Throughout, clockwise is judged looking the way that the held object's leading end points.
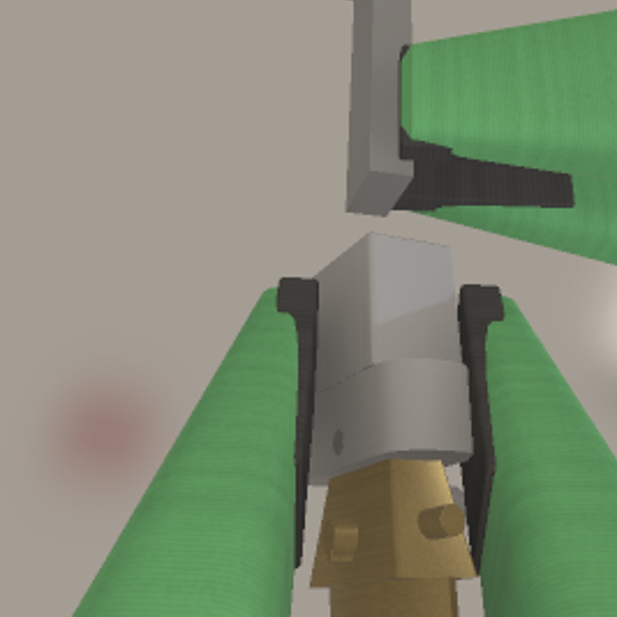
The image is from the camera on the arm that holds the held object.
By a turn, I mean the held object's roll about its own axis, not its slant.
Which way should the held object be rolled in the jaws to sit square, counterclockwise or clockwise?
Counterclockwise
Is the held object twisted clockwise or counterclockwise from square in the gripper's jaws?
Clockwise
